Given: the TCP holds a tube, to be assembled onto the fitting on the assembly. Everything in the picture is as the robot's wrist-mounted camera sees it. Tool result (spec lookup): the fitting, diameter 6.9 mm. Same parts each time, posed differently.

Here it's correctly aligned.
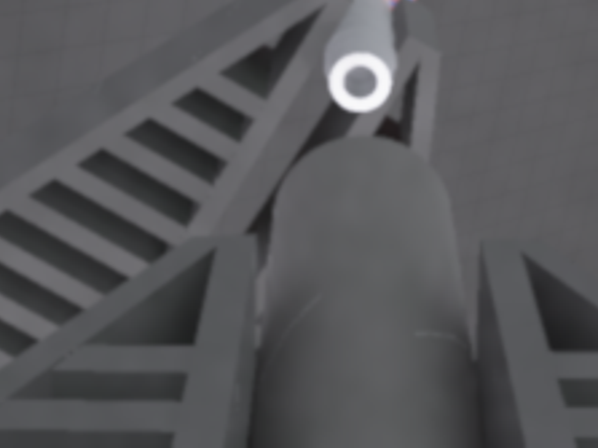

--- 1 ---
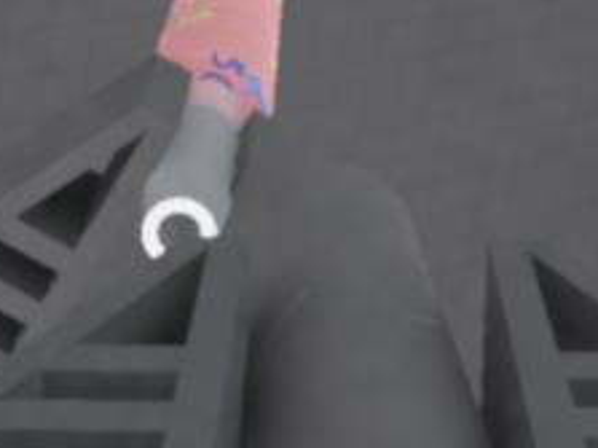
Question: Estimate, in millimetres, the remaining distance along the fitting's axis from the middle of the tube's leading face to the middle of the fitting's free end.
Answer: 2.7 mm

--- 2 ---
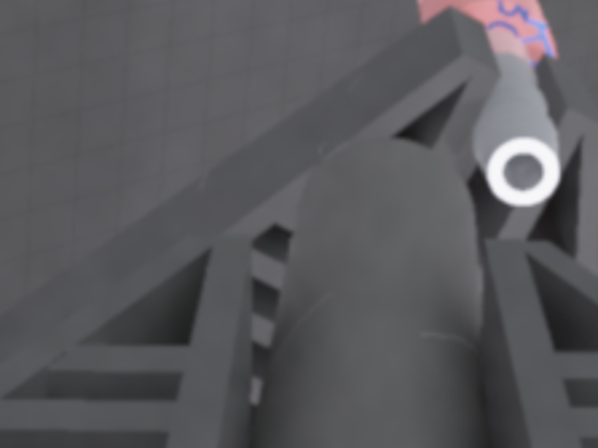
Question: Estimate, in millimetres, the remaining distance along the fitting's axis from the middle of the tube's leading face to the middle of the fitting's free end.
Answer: 7.4 mm
